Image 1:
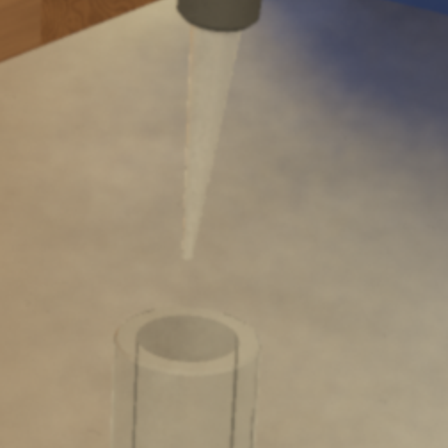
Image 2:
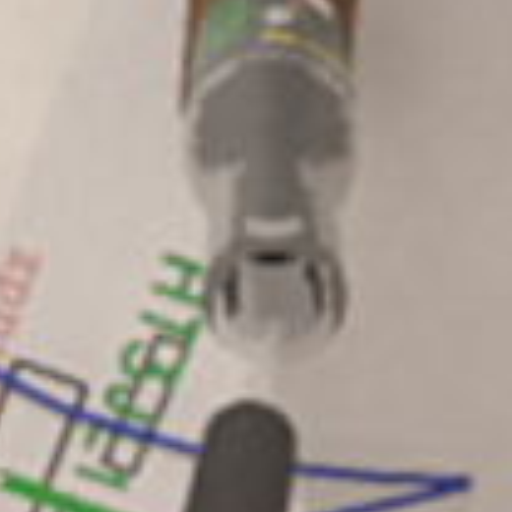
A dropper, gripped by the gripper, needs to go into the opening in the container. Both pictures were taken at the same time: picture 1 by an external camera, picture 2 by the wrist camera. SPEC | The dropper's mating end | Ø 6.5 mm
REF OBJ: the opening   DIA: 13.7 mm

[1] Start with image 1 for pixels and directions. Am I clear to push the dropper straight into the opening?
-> Not yet. Swing the dropper's back end 4° left and 2° farther from the camera, pivoting on its leading end. Then push it straight in.
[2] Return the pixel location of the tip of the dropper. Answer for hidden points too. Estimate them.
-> (187, 257)
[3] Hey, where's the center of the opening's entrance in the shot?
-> (187, 338)
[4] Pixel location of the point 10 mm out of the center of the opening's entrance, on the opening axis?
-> (190, 269)
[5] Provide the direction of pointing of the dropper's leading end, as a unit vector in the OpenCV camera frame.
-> [-0.09, 0.93, 0.35]
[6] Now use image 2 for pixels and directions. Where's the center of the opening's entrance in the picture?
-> (273, 299)
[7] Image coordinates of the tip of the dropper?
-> (274, 324)
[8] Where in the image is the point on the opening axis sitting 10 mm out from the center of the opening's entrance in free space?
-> (274, 327)
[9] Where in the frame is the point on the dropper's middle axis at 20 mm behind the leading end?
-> (261, 389)
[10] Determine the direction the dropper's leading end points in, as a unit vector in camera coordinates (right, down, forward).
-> [0.11, -0.41, 0.90]
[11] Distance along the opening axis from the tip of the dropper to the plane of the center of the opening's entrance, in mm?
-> 12.3 mm
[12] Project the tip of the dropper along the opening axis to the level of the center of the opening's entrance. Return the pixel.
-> (273, 289)
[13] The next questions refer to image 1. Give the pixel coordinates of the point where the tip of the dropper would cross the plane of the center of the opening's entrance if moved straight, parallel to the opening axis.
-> (183, 342)
